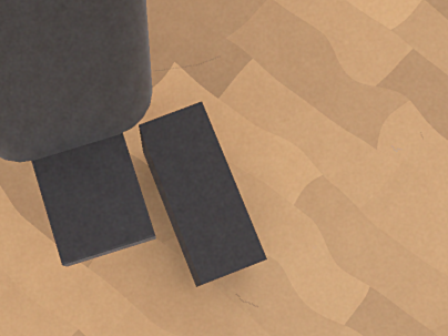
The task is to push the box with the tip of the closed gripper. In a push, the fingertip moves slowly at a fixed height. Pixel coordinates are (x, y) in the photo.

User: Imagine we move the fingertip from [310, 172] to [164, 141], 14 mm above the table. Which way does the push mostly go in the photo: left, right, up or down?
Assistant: left

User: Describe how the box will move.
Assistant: It slides, and turns counterclockwise by about 30° (seen from above).
